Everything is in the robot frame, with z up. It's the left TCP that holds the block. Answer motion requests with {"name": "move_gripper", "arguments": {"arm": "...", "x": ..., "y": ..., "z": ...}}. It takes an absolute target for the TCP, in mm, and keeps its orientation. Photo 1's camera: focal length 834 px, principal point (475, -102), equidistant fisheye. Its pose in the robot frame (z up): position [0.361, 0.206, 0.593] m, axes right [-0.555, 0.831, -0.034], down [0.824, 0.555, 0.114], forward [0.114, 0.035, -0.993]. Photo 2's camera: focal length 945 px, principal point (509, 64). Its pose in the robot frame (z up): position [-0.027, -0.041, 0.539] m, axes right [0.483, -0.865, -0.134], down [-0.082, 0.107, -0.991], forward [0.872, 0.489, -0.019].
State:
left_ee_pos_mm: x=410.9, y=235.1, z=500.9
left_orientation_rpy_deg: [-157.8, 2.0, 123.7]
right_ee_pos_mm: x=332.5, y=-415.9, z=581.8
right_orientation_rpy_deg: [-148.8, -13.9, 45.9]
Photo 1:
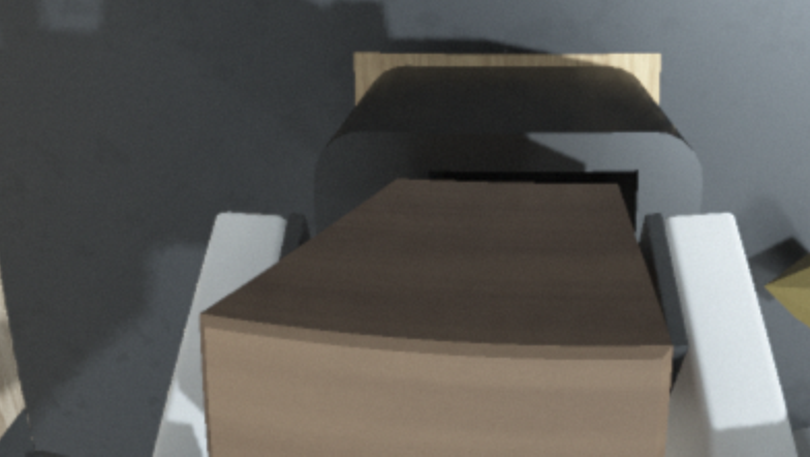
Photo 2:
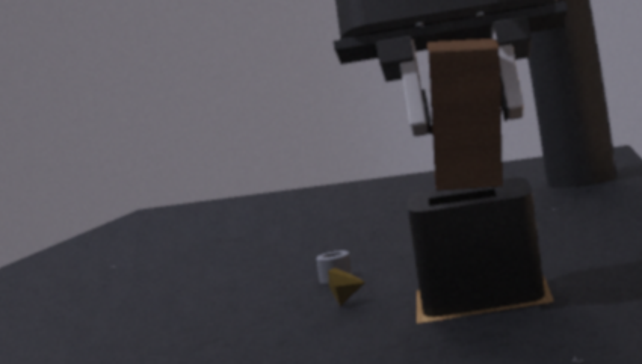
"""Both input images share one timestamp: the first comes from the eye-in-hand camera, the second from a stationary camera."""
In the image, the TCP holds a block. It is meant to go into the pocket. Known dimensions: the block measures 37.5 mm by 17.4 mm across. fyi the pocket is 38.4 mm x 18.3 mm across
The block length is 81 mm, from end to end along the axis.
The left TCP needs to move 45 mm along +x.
{"name": "move_gripper", "arguments": {"arm": "left", "x": 455.9, "y": 235.1, "z": 500.9}}
